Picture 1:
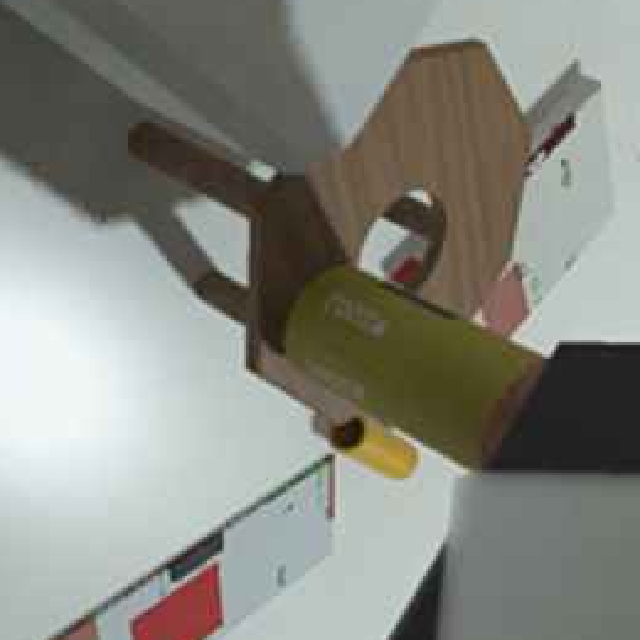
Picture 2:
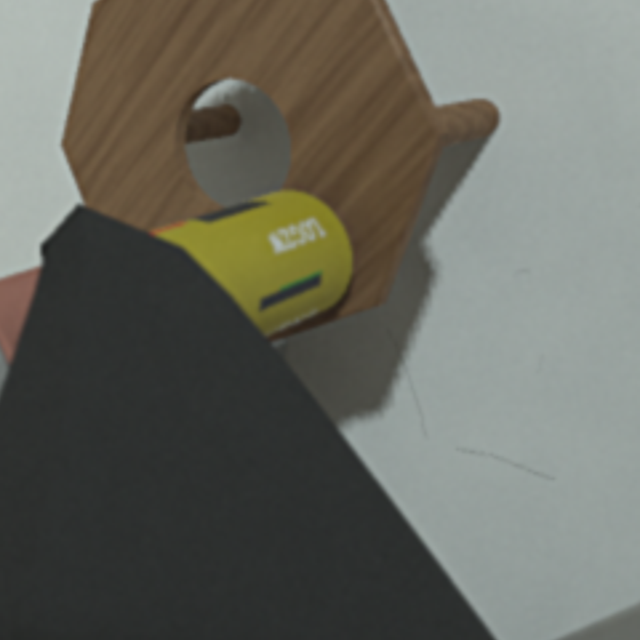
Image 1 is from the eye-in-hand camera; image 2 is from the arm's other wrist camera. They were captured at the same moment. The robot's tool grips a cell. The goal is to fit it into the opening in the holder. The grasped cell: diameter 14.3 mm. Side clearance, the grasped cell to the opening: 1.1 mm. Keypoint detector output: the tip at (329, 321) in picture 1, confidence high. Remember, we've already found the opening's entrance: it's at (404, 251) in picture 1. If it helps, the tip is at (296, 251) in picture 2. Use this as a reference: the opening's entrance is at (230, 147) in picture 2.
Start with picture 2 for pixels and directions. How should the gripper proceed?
Swing the cell's back end 2° toward the top of the picture and 4° toward the viewer, pivoting on its tip. Move the cell 13.7 mm toward the top of the picture and 6.4 mm away from the viewer. Then push it straight in.
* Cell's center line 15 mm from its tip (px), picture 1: (424, 370)
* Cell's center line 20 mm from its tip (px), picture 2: (185, 293)
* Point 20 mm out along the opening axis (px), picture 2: (125, 167)
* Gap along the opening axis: 2.0 mm
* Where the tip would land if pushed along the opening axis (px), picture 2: (306, 248)
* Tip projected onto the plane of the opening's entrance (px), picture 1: (317, 314)
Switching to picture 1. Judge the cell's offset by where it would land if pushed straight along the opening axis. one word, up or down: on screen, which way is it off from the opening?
down
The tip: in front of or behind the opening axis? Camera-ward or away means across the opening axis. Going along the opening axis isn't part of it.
In front
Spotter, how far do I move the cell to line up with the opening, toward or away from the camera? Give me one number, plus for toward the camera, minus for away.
-9.3 mm
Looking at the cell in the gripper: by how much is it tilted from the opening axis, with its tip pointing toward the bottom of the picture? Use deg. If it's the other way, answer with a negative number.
2
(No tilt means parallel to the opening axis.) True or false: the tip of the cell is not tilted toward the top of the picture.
True
